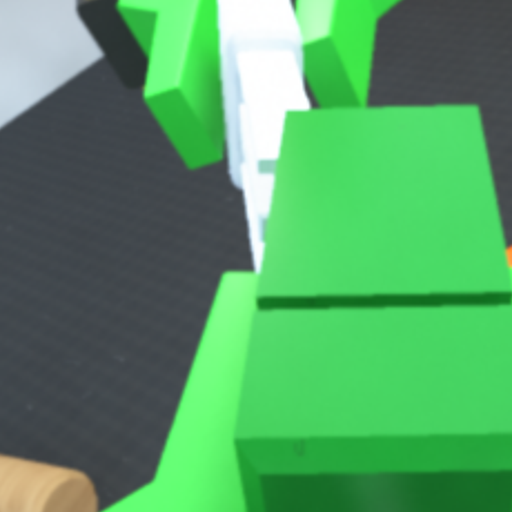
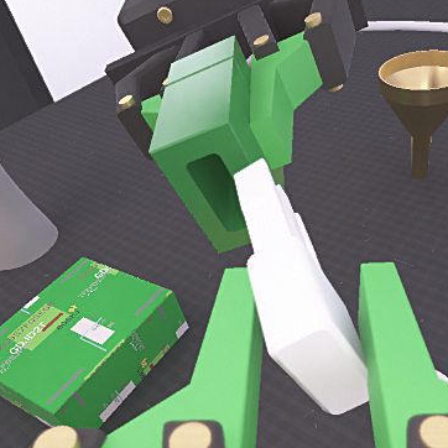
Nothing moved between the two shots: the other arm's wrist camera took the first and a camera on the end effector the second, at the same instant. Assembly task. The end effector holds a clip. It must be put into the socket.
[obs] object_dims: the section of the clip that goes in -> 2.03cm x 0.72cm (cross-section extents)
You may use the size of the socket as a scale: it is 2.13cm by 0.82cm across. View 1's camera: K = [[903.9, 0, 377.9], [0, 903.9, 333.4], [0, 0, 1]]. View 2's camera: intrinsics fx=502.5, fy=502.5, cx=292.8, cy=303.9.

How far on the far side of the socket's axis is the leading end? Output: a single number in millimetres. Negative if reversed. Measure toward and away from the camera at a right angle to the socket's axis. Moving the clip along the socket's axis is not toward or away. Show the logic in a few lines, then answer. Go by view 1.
View 1: leading end at (289, 229), socket at (383, 240)
View 2: leading end at (269, 197), socket at (223, 195)
Let g be the gap along the axis, d the offset away from view 1's camera, and s the offset to the right in view 1
s ≈ -10.5 mm
In view 1 it looks 1.5 mm out along the axis: 0.57 g - 0.82 d - 0.08 s = 1.5
In view 2 it looks -0.5 mm out along the axis: 0.59 g + 0.65 d + 0.47 s = -0.5
Solving: g = 4.8 mm, d = 2.5 mm
Final answer: 2.5

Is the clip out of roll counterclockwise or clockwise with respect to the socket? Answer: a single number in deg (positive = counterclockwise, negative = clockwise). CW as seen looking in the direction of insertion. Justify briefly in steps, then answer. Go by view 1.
Across its leading end, its midline runs from (258, 230) to (321, 227)
Matched to the socket, that would run from (258, 232) to (321, 225)
So it's rolled about 5° counterclockwise
Final answer: 5

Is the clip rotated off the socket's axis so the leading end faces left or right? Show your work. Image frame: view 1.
Leading end at (289, 229)
30 mm back along its center line: (265, 113)
If it were straight, that would be at (304, 108)
The difference has a component of 38.6 px left
At about 7.18 px/mm, that's 38.6 / 7.18 = 5.4 mm
Its tail end leans asin(5.4 / 30) = 10° that way, so its leading end points right
Final answer: right

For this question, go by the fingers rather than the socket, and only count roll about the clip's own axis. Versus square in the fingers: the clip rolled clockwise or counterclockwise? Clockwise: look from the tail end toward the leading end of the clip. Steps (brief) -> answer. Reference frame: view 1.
Across its leading end, its midline runs from (258, 230) to (321, 227)
Square in the fingers, that would run from (261, 241) to (318, 216)
So it's rolled about 24° counterclockwise
Final answer: counterclockwise

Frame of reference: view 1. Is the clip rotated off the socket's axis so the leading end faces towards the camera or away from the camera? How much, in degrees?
2° towards

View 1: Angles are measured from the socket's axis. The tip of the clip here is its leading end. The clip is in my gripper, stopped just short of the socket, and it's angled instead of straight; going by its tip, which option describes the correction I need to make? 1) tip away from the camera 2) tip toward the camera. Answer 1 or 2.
1
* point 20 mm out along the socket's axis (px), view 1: (381, 150)
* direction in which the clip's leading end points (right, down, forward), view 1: [0.19, 0.63, -0.76]
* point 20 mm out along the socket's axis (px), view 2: (219, 255)
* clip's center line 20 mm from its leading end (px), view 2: (288, 254)
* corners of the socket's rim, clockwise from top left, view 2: (183, 164), (217, 151), (258, 223), (228, 233)
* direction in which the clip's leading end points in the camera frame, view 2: [-0.22, -0.69, 0.69]
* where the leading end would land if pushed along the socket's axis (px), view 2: (268, 185)
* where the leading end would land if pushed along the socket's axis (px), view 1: (287, 253)

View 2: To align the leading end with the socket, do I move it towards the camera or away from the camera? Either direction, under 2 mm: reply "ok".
away
